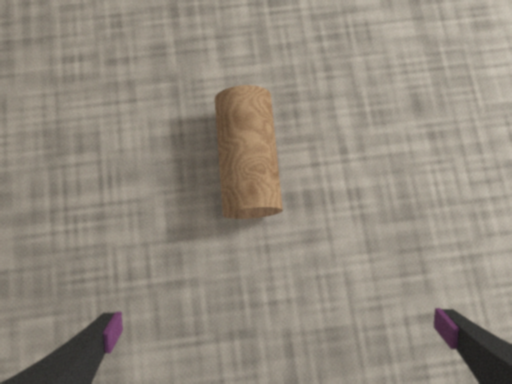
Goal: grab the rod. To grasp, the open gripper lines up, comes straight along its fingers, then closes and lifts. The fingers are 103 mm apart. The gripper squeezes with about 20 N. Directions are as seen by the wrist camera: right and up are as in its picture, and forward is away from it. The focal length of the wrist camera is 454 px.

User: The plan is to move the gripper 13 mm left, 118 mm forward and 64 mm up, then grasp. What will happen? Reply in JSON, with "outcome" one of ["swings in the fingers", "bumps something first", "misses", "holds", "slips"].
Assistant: {"outcome": "slips"}

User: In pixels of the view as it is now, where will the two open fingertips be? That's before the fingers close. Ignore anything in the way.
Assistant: (159, 155) and (333, 154)

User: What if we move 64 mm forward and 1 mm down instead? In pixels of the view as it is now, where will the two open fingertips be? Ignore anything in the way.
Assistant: (162, 284) and (380, 282)

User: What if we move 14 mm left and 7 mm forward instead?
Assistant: (88, 314) and (385, 311)

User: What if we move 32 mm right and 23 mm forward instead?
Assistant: (226, 303) and (494, 300)
